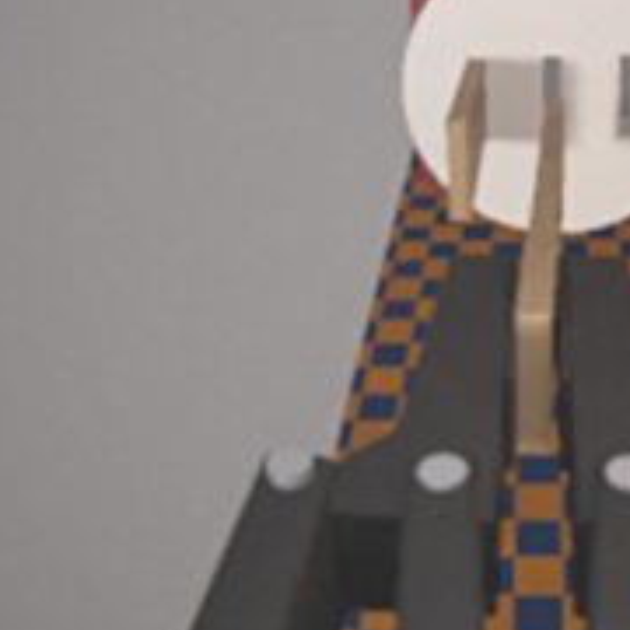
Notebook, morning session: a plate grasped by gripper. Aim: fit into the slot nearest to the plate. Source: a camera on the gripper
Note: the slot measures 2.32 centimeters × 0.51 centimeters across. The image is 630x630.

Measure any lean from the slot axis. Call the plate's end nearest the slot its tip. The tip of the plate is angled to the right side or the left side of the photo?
It is angled to the right side.

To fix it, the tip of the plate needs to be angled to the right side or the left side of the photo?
It needs to be angled to the left side.
